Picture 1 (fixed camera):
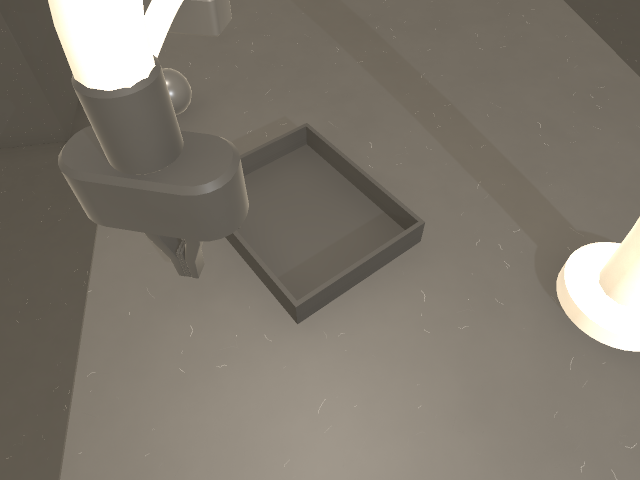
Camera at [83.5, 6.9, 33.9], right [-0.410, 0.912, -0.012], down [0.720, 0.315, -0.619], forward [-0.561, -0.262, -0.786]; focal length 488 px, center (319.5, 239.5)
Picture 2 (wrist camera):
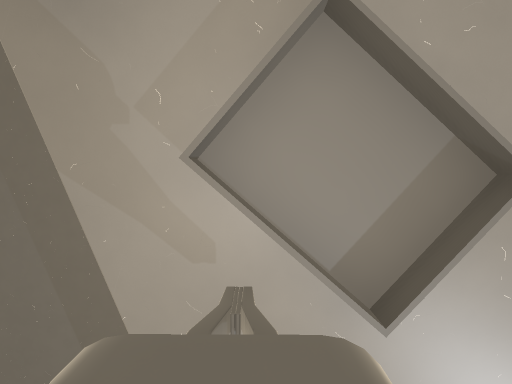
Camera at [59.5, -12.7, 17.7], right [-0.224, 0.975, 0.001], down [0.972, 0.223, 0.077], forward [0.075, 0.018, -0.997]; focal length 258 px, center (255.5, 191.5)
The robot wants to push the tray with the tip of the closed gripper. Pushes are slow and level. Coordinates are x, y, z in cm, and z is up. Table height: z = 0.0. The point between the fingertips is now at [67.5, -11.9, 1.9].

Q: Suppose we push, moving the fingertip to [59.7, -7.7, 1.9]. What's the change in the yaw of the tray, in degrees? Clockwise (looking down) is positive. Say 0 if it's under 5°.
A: 0

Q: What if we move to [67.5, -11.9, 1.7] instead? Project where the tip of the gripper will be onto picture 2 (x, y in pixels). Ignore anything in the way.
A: [239, 296]

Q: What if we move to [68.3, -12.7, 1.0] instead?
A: [226, 300]

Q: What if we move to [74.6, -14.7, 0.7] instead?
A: [178, 376]
